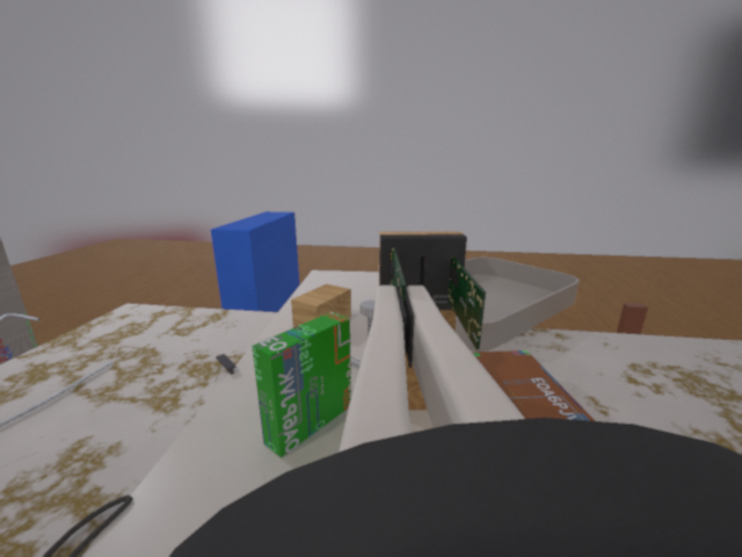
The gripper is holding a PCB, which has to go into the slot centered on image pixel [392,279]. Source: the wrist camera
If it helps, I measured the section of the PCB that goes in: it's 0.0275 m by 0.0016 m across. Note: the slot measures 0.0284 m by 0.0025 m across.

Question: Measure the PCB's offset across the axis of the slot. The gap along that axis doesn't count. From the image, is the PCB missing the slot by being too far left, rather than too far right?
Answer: No

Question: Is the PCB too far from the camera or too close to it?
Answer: Too close to the camera, by 6.1 mm.
